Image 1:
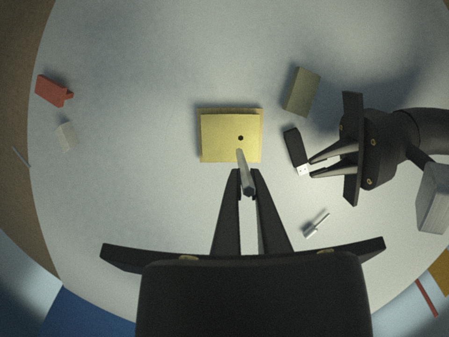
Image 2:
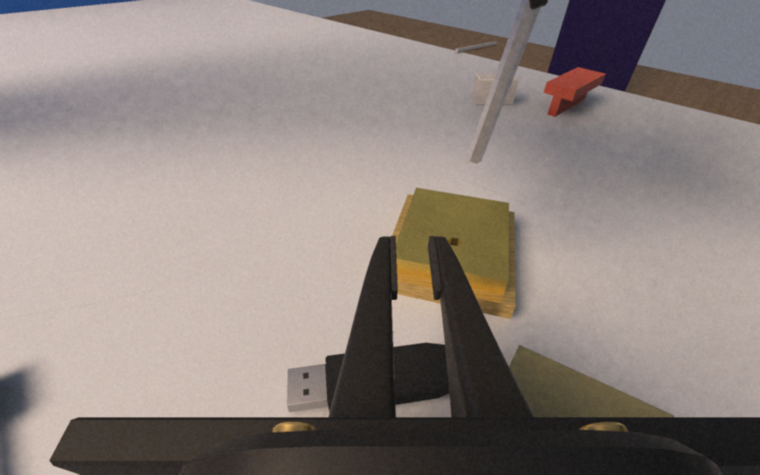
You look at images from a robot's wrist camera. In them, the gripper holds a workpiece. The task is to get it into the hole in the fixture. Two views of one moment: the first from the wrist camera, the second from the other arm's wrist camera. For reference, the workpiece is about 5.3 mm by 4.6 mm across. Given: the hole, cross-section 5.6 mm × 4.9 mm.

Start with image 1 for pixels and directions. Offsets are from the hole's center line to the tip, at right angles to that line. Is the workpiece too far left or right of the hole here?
left

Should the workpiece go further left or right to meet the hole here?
right

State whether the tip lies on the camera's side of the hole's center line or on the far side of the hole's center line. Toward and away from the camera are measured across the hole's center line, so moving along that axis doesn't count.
Camera's side

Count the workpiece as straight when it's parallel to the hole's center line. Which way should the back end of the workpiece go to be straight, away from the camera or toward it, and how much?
Away from the camera, 7 degrees.

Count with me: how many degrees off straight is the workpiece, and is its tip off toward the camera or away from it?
7 degrees, away from the camera.

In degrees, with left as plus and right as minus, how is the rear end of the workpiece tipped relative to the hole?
-2°

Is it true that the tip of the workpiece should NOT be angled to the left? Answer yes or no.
yes
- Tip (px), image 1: (238, 151)
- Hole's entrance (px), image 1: (240, 138)
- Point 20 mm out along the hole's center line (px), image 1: (242, 145)
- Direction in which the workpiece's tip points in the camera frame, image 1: [0.00, -0.31, 0.95]
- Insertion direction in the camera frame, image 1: [0.00, -0.44, 0.90]
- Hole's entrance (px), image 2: (454, 241)
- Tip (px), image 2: (473, 160)
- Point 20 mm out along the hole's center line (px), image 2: (463, 201)
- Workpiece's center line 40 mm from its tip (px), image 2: (519, 34)
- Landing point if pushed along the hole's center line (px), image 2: (457, 236)
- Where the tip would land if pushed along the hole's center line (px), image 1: (236, 137)

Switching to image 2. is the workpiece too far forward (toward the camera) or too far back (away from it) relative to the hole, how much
too far back, 3.5 mm

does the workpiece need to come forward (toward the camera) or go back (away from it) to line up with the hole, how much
forward, 3.5 mm
